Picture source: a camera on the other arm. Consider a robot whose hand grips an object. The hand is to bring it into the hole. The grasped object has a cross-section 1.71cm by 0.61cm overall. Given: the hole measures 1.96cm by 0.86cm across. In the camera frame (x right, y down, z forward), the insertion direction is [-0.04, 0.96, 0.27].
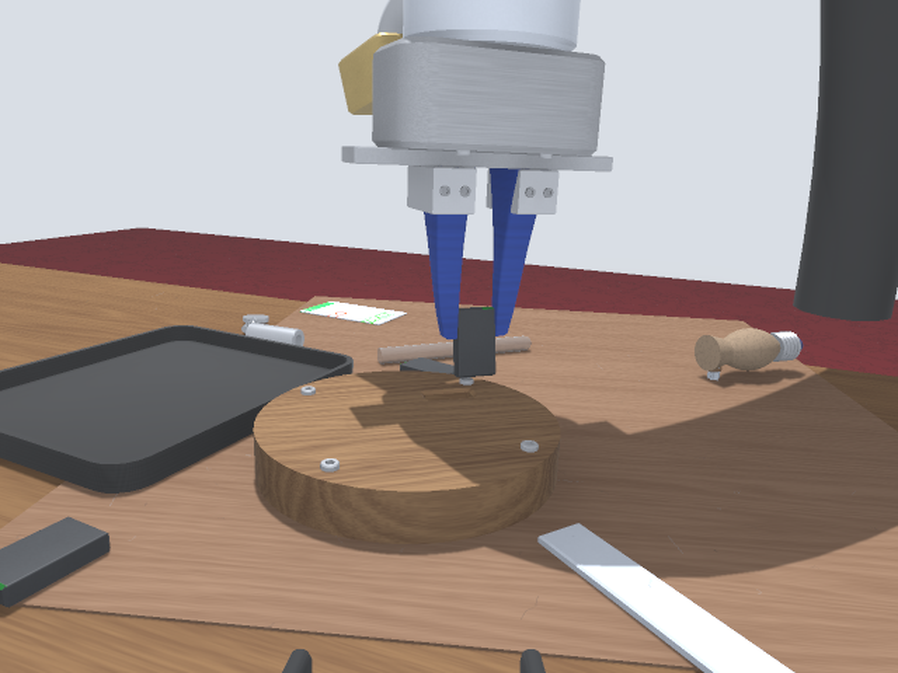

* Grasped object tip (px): (474,376)
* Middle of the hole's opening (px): (449,394)
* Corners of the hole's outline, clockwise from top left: (422,391), (468,388), (475,396), (428,399)
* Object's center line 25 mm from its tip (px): (473,316)
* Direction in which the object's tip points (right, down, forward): [0.02, 1.00, 0.08]
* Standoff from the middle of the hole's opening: 0.003 m
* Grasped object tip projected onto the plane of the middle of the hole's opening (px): (474,382)
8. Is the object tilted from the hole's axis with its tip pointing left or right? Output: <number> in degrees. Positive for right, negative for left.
4
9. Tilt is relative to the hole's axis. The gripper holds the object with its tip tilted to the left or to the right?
The tip is tilted to the right.
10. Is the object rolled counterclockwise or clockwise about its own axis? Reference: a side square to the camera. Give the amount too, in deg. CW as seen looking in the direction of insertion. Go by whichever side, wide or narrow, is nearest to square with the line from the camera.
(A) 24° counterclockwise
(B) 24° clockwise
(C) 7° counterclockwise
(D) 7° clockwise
A
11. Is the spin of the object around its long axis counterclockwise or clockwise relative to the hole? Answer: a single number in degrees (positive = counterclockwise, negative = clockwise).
5
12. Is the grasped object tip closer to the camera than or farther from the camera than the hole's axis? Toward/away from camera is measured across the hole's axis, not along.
Farther
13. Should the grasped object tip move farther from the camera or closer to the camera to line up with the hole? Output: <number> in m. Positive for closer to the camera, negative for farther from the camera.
0.016
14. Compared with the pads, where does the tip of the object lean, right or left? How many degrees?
Left, 1°
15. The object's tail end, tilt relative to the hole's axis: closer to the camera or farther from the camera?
Farther
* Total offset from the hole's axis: 0.019 m
